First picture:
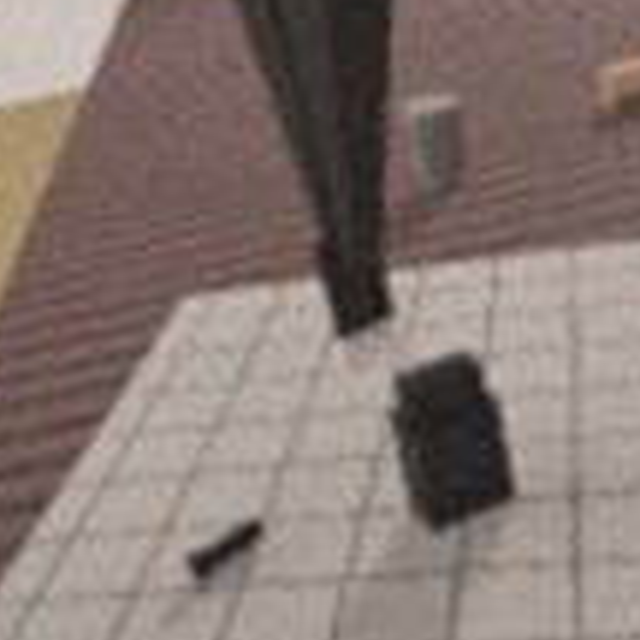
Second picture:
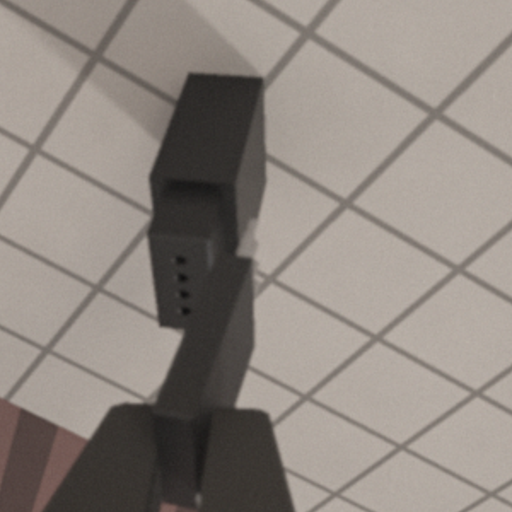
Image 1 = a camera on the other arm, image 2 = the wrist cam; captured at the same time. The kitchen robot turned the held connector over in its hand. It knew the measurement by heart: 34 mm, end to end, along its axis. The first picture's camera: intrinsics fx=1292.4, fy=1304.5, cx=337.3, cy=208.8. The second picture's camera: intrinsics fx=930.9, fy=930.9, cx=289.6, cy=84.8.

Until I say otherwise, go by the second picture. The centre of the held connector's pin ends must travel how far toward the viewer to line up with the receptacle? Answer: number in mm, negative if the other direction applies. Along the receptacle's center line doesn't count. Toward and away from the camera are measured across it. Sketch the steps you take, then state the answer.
The second picture: tip at [254, 253], receptacle at [182, 287]
The first picture: tip at [374, 358], receptacle at [436, 367]
Let g be the gap along the axis, d the offset away from the second picture's camera, and s the offset to the right in the second picture
s ≈ 8.5 mm
In the second picture it looks -6.8 mm out along the axis: 0.76 g + 0.65 d - 0.03 s = -6.8
In the first picture it looks -14.1 mm across the axis (right is positive): 0.98 d - 0.18 s = -14.1
Solving: g = 2.4 mm, d = -12.8 mm
Answer: -12.8
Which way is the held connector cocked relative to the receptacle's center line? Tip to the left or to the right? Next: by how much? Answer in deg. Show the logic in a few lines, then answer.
Tip at [254, 253]
30 mm back along its center line: [187, 434]
If it were straight, that would be at [211, 450]
The difference has a component of 27.2 px to the left
At about 9.23 px/mm, that's 27.2 / 9.23 = 2.9 mm
Its tail end leans asin(2.9 / 30) = 6° that way, so its tip points to the right
Answer: 6 degrees right
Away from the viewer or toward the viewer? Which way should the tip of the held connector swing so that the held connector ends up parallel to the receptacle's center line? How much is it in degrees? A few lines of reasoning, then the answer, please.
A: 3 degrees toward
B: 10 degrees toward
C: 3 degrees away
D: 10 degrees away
If it were straight, the held connector would be seen about 46° from end-on
It's seen about 43° from end-on
Its tail end leans 46 - 43 = 3° toward the viewer, so its tip points away from the viewer
Answer: A
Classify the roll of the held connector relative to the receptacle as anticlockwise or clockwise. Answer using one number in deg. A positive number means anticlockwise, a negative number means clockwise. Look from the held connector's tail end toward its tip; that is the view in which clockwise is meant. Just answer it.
0
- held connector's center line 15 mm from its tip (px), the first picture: [360, 305]
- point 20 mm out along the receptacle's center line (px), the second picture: [148, 404]
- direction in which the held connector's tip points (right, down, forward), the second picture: [0.21, -0.50, 0.84]
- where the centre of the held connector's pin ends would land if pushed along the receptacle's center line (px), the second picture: [257, 240]
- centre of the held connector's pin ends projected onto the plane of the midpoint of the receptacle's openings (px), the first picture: [376, 367]
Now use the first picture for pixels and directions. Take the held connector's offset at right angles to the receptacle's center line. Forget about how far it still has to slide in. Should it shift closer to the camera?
Yes
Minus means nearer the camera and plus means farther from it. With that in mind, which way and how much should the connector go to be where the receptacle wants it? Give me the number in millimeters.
-6.5 mm
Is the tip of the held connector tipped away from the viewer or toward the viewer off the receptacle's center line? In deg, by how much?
6 degrees away
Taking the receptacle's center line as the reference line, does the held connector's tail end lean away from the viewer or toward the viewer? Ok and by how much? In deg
6 degrees toward
